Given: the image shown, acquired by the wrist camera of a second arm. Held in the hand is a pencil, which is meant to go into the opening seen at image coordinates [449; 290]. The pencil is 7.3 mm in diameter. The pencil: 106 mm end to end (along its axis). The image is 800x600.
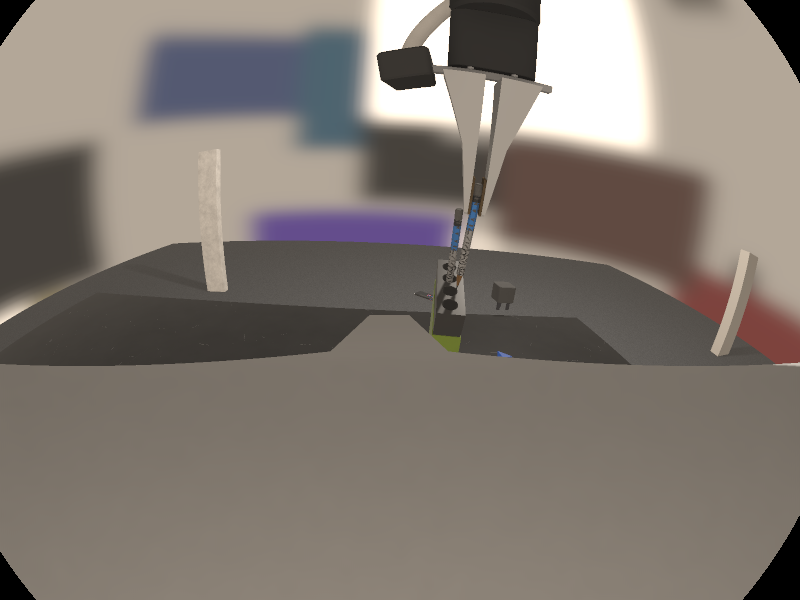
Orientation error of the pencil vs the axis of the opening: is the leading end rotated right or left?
left
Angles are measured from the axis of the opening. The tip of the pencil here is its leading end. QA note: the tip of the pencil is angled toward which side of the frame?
Left
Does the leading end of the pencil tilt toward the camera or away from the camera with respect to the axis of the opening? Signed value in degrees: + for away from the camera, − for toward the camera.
-7.4
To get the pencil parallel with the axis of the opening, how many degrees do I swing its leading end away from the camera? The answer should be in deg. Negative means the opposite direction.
7.4
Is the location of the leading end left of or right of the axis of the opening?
right
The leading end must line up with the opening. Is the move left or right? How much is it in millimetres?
6.2 mm left
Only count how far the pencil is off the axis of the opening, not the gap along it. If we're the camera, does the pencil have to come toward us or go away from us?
toward us
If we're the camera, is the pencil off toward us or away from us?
away from us
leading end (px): (456, 288)
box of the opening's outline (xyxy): [442, 285, 457, 295]
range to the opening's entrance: 28.7 cm
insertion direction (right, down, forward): [0.01, 0.74, 0.67]
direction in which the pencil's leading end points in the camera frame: [-0.08, 0.81, 0.58]
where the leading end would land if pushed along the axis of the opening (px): (456, 289)
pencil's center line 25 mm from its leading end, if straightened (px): (460, 268)
